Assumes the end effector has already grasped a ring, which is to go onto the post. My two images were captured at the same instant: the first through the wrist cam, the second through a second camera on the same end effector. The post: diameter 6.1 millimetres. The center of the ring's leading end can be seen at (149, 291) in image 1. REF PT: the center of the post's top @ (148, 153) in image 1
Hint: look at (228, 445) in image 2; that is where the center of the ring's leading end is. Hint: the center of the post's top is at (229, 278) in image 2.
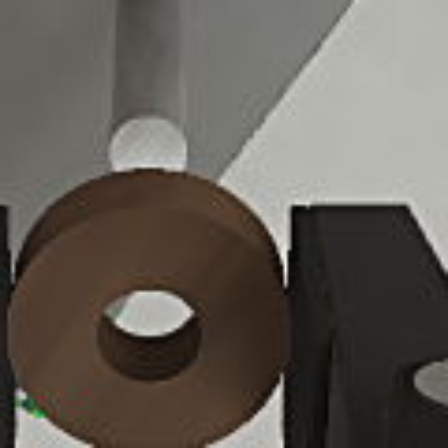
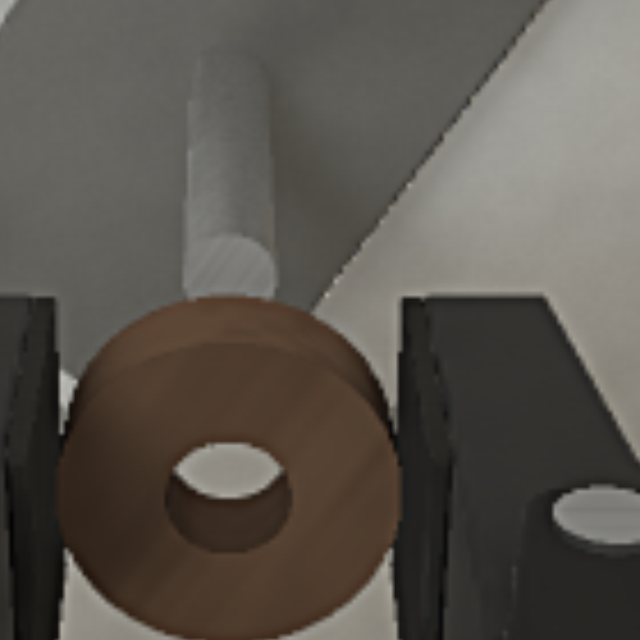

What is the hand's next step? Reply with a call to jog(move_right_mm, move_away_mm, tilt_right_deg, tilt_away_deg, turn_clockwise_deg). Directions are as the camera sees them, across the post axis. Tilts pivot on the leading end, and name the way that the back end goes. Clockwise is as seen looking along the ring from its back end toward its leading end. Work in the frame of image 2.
jog(0.1, 0.2, 0, 0, 0)
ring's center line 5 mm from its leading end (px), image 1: (149, 328)
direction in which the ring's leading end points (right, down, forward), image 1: [0.00, -0.51, 0.86]
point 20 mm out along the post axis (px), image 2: (229, 421)
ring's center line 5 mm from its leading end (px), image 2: (228, 488)
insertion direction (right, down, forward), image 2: [0.00, -0.49, 0.87]
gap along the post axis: 2.32 cm
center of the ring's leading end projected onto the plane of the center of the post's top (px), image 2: (228, 275)
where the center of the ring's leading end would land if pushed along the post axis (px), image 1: (149, 155)

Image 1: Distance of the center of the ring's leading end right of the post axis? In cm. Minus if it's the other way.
+0.01
